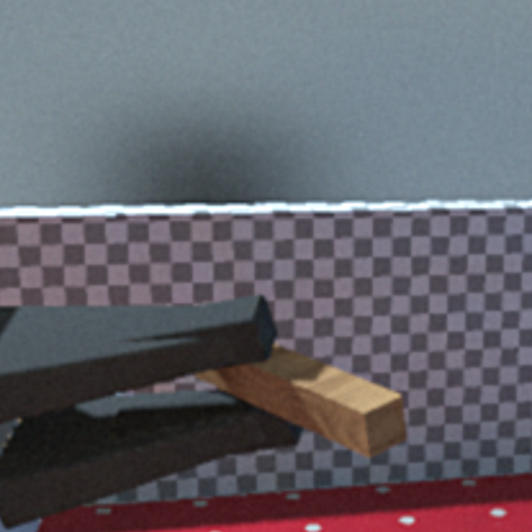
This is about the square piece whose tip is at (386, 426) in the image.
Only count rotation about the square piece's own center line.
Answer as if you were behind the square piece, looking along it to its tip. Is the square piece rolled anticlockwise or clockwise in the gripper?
Anticlockwise

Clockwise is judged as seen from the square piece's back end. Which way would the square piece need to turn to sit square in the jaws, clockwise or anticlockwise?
Clockwise

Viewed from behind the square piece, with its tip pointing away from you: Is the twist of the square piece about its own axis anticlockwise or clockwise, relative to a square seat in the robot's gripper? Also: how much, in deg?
Anticlockwise, 10 degrees
